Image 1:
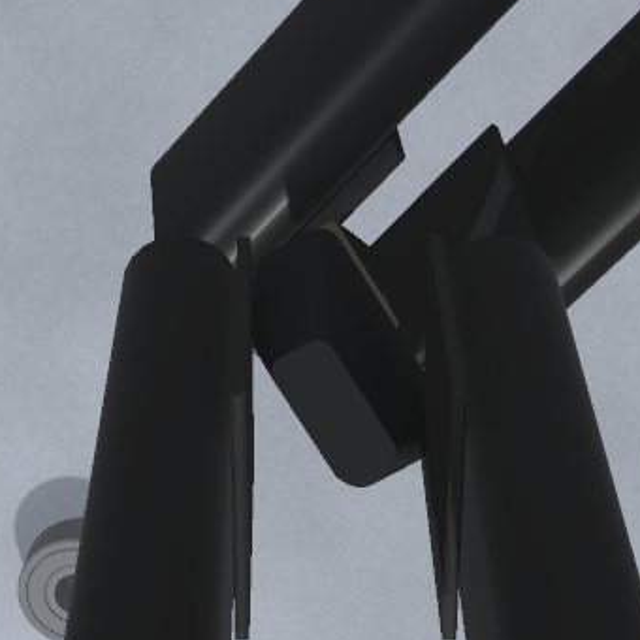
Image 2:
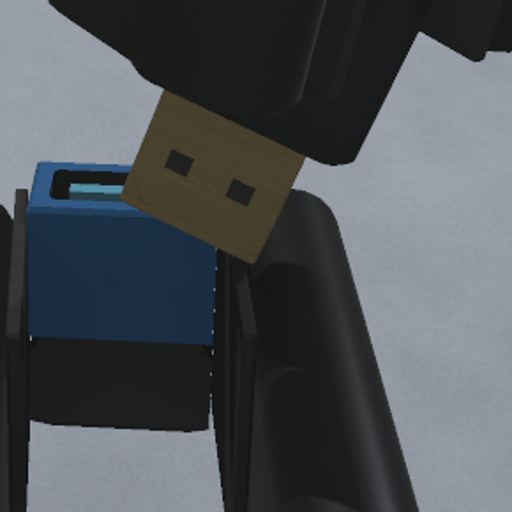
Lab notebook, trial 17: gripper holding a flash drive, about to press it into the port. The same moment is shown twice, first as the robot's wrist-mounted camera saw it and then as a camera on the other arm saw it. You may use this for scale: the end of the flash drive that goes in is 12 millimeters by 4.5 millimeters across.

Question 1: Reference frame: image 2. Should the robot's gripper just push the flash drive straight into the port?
Not yet. Tilt the flash drive's rear end 18.4 deg left and 3.9 deg farther from the camera, pivoting on its tip. Turn it 14.4 deg counterclockwise, as seen from its rear end. Shift the flash drive 5.7 mm left and 8.8 mm farther from the camera. Then guide it straight in.
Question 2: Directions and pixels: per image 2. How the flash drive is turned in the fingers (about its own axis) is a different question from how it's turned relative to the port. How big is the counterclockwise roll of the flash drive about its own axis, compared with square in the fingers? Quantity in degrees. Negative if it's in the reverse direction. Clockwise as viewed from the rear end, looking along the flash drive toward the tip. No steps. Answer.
31.3
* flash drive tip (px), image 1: [346, 281]
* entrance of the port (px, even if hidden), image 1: [324, 357]
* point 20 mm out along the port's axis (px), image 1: [356, 491]
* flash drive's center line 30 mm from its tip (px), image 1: [334, 408]
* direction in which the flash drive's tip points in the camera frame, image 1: [0.08, -0.30, 0.95]
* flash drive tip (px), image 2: [192, 221]
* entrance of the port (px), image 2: [124, 186]
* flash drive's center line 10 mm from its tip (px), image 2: [236, 121]
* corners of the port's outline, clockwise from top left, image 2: [54, 169], [199, 175], [197, 205], [48, 198]
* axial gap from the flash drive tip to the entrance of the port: 2.0 mm
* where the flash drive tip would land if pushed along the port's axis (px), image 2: [191, 242]
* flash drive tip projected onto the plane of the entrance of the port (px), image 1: [343, 270]
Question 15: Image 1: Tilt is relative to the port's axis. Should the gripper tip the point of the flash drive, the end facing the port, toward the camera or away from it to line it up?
Toward the camera
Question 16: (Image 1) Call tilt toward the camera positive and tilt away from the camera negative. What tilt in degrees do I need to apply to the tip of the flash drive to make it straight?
+17.3°
